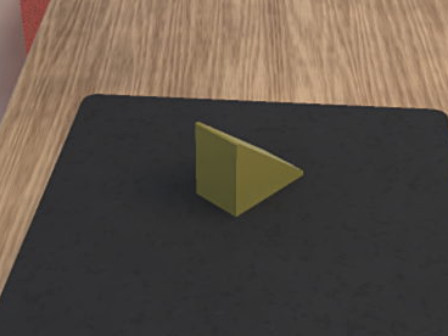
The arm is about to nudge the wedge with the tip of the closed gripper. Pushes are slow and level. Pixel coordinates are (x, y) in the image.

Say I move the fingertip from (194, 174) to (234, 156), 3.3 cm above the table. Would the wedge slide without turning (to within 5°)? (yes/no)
no
